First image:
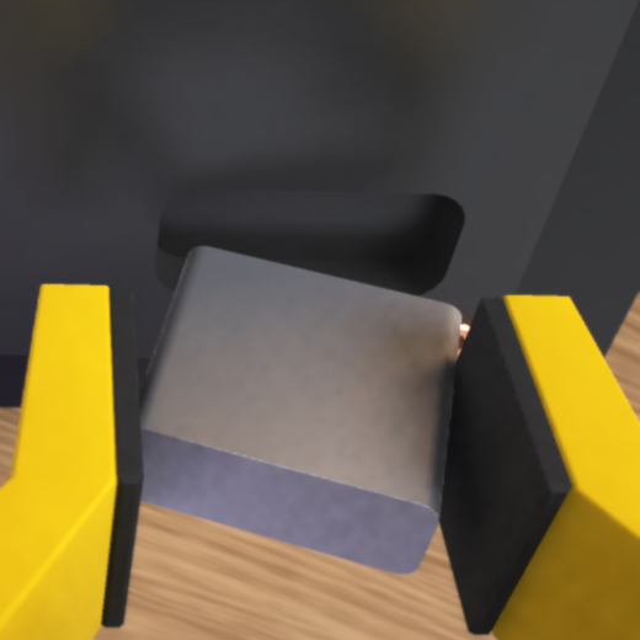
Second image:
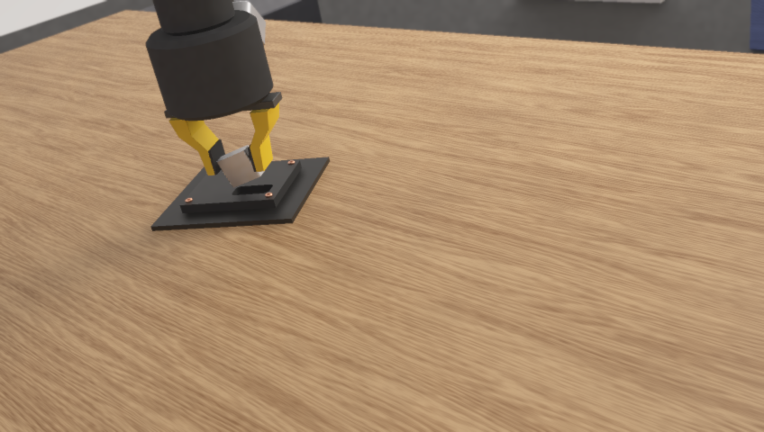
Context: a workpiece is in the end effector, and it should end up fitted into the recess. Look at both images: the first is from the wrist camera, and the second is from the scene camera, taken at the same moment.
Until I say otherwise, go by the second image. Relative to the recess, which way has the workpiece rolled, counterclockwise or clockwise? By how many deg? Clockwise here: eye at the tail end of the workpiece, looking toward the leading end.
0°
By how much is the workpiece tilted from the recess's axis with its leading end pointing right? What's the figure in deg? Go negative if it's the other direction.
16
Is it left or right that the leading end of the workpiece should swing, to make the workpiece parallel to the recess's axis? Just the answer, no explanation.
left
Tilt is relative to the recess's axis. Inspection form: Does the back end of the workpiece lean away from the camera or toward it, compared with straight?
The back end leans 7° away from the camera.
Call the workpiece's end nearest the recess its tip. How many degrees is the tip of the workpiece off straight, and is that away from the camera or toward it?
7°, toward the camera
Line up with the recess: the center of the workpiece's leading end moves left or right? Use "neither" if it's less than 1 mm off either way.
neither
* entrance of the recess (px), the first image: (306, 245)
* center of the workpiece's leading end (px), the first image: (314, 311)
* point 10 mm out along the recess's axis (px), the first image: (321, 315)
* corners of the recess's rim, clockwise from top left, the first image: (164, 187), (474, 195), (437, 299), (151, 292)
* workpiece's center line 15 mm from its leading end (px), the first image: (288, 425)
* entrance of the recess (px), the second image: (252, 189)
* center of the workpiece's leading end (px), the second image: (248, 179)
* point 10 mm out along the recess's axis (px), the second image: (249, 178)
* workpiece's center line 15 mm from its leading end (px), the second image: (238, 163)
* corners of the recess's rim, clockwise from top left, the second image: (237, 186), (274, 184), (268, 193), (230, 195)
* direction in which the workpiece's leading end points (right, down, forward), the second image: [0.46, 0.80, 0.37]
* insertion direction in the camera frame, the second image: [0.17, 0.87, 0.46]
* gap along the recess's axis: 9 mm
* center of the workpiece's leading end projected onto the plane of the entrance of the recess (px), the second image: (251, 190)
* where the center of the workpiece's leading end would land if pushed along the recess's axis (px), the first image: (301, 247)
